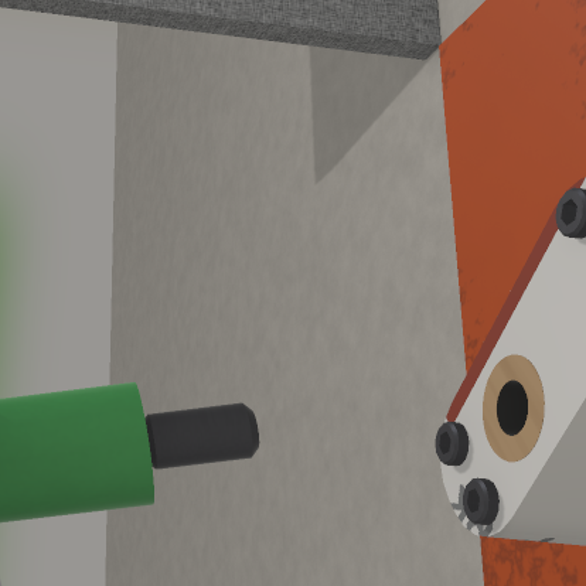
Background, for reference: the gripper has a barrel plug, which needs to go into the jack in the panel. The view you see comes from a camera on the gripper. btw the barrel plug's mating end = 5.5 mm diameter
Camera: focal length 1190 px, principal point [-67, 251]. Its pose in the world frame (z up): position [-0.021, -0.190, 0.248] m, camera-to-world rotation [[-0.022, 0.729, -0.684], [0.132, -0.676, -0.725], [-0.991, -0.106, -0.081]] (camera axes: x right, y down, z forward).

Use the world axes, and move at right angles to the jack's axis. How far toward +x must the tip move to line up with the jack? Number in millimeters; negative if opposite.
-5.7
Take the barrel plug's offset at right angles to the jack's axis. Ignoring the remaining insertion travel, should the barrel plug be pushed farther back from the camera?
Yes.
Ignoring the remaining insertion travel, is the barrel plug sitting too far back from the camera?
No.
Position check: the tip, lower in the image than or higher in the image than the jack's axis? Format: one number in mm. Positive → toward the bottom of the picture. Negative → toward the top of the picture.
4.7
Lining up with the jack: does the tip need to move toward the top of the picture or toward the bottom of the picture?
up
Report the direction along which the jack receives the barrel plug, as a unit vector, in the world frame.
[0.00, 0.00, -1.00]
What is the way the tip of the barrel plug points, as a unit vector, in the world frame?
[-0.07, 0.27, -0.96]
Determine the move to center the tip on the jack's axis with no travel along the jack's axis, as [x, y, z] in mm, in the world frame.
[-5.7, 0.3, 0.0]
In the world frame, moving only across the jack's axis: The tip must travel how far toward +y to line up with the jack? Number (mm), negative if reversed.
0.3
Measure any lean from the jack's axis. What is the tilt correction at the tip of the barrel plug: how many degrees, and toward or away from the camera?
10° away from the camera
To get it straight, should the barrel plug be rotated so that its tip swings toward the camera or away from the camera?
Away from the camera
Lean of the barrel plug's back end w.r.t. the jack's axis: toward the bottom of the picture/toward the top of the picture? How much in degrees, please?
13° down
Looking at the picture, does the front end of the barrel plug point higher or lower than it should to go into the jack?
higher
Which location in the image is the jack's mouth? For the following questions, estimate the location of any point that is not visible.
[512, 407]
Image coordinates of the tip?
[254, 429]
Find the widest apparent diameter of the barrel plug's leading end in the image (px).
39
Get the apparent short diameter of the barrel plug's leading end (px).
7
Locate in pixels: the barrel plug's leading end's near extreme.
[258, 430]
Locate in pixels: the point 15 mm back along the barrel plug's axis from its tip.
[103, 447]
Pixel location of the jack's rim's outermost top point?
[513, 380]
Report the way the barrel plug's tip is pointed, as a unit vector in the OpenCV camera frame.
[0.99, -0.13, -0.07]
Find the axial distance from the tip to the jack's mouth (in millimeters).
28.5
